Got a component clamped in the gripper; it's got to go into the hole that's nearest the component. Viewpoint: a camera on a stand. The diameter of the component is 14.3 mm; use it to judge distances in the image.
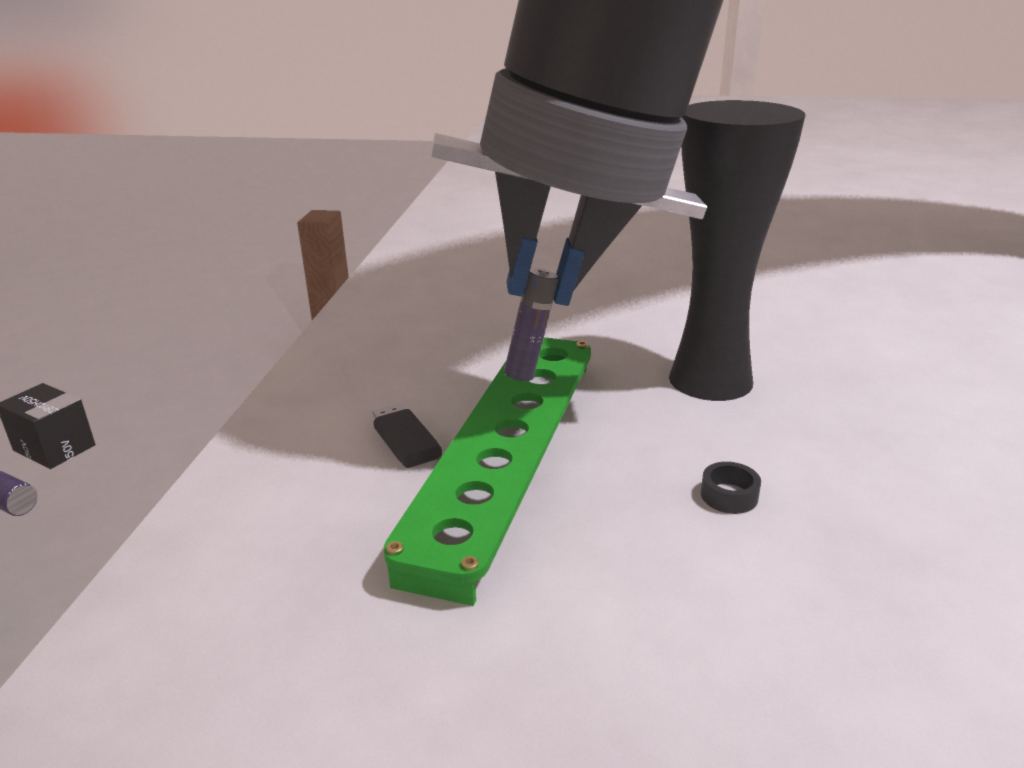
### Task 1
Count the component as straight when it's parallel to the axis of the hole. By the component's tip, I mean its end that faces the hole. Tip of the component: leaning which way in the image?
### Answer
Left
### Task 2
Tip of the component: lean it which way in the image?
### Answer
Right
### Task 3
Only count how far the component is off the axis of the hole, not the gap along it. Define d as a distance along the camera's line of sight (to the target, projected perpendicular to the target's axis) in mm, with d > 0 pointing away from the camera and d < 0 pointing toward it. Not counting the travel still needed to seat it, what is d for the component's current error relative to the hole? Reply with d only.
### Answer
-5.8
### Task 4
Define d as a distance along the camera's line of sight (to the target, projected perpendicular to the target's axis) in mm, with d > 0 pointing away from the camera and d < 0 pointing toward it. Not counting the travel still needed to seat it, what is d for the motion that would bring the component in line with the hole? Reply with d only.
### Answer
5.8
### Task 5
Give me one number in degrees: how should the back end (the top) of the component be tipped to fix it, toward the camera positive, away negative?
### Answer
+6°
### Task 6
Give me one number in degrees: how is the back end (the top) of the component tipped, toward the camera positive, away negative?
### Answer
-6°
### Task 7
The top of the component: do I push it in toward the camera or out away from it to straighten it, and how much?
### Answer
In toward the camera, 6 degrees
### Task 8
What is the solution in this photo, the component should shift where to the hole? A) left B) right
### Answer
B
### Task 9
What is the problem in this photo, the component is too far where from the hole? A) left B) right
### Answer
A
